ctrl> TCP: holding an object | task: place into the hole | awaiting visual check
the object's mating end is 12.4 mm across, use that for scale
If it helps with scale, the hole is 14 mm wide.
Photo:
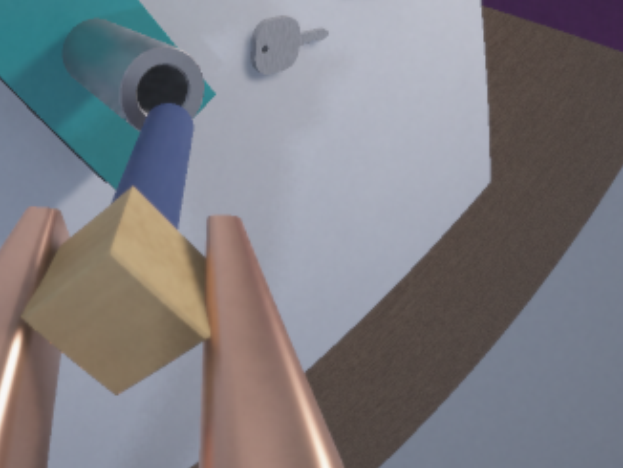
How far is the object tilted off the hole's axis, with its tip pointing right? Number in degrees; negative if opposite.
28.6

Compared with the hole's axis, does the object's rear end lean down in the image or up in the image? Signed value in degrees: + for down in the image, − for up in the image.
0.7

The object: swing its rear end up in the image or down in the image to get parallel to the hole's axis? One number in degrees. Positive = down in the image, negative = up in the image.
-0.7

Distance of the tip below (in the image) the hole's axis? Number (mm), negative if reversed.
7.7

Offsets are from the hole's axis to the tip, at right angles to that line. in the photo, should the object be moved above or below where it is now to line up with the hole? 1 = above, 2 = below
1
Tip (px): (169, 127)
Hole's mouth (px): (163, 92)
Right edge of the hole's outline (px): (188, 89)
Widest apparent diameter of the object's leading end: 49 px
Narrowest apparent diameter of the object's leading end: 46 px
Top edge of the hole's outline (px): (162, 65)
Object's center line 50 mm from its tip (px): (143, 219)
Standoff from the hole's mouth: 5.4 mm
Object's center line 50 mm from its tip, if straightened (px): (279, 201)
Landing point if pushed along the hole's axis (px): (160, 121)
